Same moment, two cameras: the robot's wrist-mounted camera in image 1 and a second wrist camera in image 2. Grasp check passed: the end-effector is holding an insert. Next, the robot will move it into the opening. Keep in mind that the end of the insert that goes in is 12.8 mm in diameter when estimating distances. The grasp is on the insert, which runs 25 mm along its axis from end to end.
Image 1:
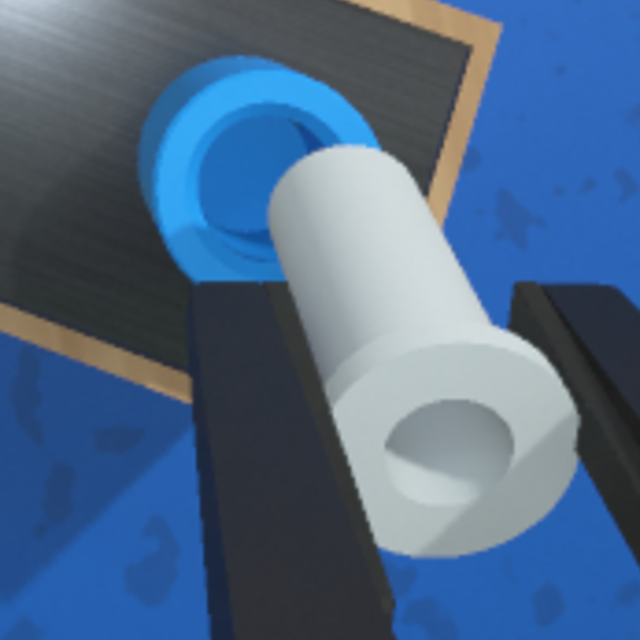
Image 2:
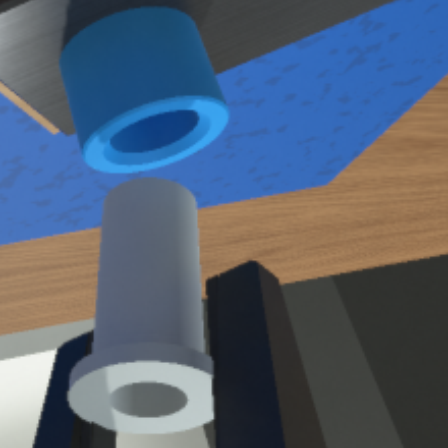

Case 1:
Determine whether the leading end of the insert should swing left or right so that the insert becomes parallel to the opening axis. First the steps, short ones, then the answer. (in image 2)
Leading end at [149, 207]
20 mm back along its center line: [148, 351]
If it were straight, that would be at [195, 361]
The difference has a component of 39.8 px left
At about 8.56 px/mm, that's 39.8 / 8.56 = 4.6 mm
Its back end leans asin(4.6 / 20) = 13° that way, so its leading end points right
Final answer: Left
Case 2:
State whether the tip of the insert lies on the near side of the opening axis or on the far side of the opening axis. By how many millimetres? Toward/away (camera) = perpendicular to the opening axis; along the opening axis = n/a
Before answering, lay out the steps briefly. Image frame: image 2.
Image 2: leading end at [149, 207], opening at [157, 139]
Image 1: leading end at [343, 211], opening at [271, 191]
Let g be the gap along the axis, d the offset away from image 2's camera, and s the offset to the right in image 2
s ≈ -3.8 mm
In image 2 it looks 8.5 mm out along the axis: 0.92 g + 0.4 d + 0.01 s = 8.5
In image 1 it looks -2.9 mm across the axis (down is positive): -0.98 d + 0.22 s = -2.9
Solving: g = 8.4 mm, d = 2.1 mm
Final answer: 2.1 mm to the far side
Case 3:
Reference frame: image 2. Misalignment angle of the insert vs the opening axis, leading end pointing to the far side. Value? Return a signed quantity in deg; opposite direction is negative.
21
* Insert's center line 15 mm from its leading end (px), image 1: [398, 338]
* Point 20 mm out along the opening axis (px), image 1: [324, 241]
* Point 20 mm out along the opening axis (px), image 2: [203, 280]
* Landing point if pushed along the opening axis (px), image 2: [133, 153]
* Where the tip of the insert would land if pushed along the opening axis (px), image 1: [320, 192]
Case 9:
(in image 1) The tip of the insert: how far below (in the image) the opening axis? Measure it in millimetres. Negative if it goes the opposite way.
0.1
